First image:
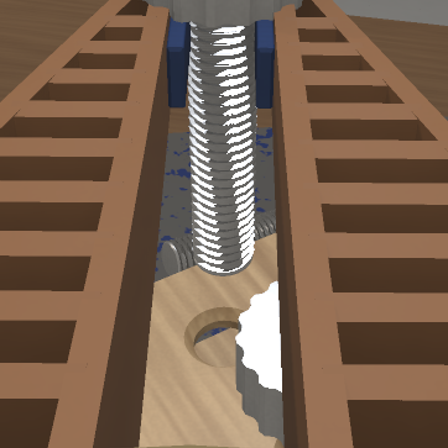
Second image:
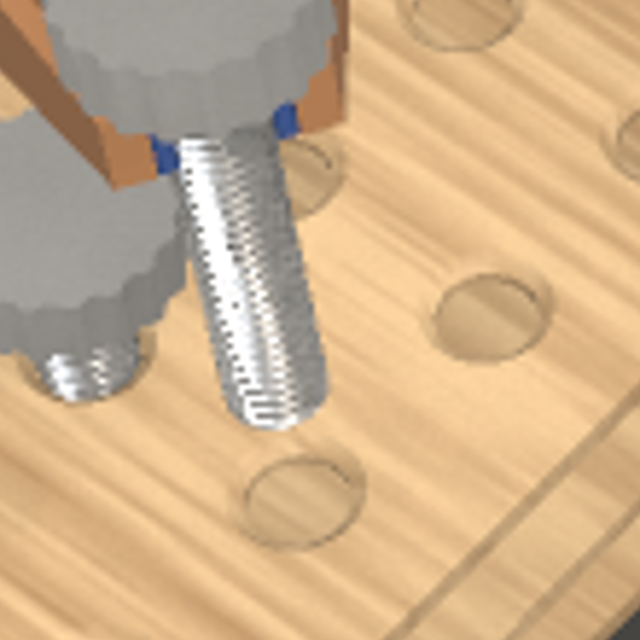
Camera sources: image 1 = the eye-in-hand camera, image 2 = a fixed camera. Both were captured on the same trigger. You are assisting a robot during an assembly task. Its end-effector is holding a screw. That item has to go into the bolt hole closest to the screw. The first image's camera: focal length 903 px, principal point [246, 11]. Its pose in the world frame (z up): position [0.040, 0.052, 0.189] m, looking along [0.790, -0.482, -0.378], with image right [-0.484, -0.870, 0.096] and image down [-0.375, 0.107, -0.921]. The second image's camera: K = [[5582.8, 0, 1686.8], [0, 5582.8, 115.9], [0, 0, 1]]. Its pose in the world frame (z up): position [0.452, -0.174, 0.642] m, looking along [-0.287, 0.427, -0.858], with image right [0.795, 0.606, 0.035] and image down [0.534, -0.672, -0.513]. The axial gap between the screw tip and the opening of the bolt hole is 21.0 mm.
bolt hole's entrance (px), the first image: [224, 336]
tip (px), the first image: [223, 254]
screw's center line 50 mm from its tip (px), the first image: [222, 34]
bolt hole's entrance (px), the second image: [296, 491]
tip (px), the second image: [277, 391]
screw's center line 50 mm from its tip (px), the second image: [211, 102]
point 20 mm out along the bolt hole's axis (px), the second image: [278, 396]
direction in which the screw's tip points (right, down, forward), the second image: [-0.05, 0.65, 0.76]
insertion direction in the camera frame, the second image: [-0.10, 0.59, 0.80]
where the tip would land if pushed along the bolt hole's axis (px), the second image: [296, 490]
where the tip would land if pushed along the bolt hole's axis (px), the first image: [224, 336]
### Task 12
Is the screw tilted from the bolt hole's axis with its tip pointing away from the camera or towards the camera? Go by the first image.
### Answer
away
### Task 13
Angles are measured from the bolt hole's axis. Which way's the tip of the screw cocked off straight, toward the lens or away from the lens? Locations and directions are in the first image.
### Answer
Away
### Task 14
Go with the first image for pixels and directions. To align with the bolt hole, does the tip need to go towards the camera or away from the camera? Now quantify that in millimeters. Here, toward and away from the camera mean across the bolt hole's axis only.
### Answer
0.0 mm
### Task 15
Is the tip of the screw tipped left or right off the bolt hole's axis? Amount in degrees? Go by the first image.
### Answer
0°
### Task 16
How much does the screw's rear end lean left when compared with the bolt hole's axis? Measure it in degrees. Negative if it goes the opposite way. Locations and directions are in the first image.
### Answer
0
